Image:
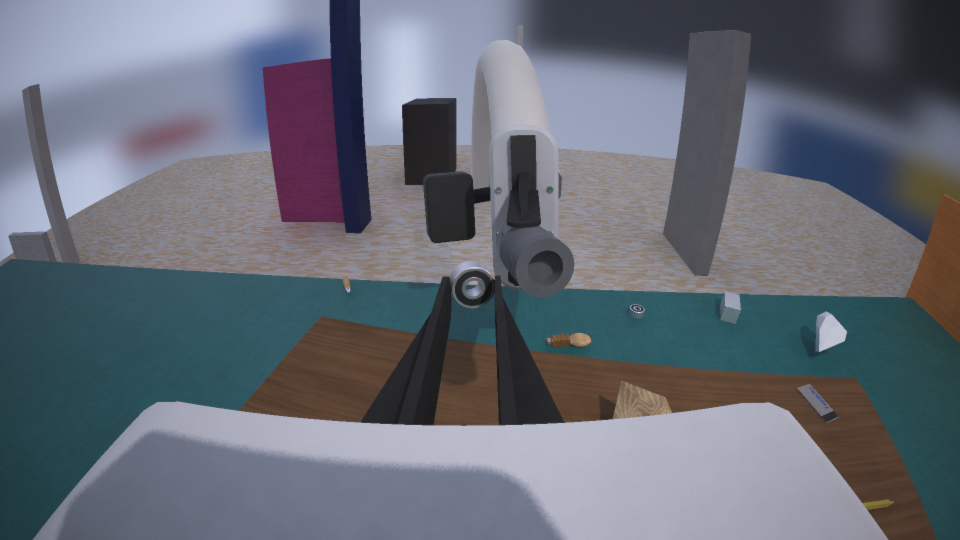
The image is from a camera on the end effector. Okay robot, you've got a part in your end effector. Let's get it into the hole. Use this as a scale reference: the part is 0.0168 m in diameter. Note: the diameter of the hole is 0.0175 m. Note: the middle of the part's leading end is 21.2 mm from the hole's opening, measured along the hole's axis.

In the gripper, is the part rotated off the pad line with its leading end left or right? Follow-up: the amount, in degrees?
Left, 12°
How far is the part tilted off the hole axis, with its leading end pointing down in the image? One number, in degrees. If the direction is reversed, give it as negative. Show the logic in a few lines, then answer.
Leading end at [470, 281]
10 mm back along its center line: [474, 291]
If it were straight, that would be at [474, 291]
The difference has a component of 0.0 px up in the image
At about 2.5 px/mm, that's 0.0 / 2.5 = 0.0 mm
Its rear end leans asin(0.0 / 10) = 0° that way
Answer: 0
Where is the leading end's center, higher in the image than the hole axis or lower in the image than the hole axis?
Higher
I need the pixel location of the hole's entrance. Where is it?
[545, 268]
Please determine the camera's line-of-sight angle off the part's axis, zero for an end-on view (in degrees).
23°
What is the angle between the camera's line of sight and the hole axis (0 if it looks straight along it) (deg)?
28°
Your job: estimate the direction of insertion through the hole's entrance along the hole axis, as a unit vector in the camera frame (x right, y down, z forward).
[-0.19, -0.33, 0.93]
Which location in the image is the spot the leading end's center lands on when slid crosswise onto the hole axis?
[562, 285]
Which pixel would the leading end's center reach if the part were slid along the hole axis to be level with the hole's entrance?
[462, 264]
